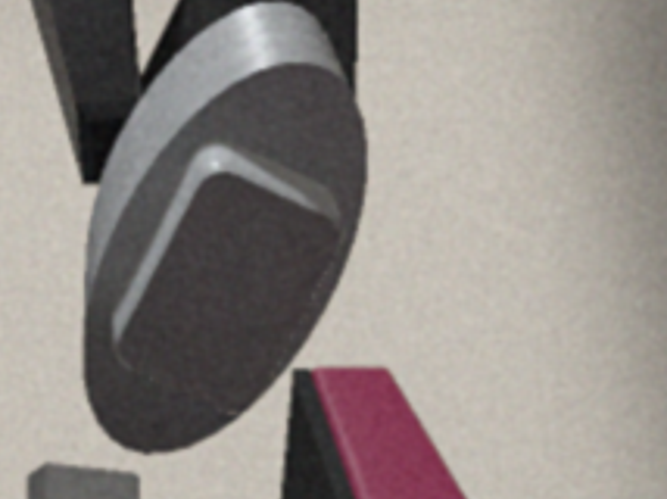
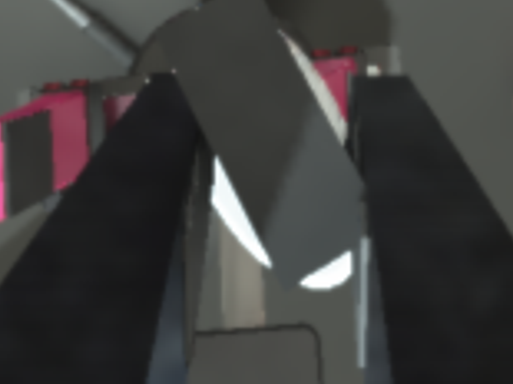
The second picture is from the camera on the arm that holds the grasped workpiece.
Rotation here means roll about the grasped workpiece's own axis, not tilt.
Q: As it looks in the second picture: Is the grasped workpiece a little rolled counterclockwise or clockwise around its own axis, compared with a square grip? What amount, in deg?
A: 30° counterclockwise
